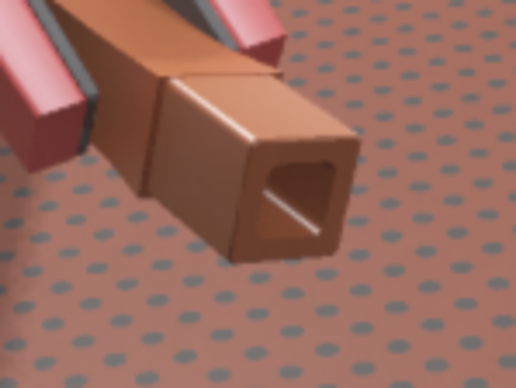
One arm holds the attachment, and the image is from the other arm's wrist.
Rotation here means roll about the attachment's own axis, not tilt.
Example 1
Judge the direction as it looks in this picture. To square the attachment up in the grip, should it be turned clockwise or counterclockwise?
counterclockwise
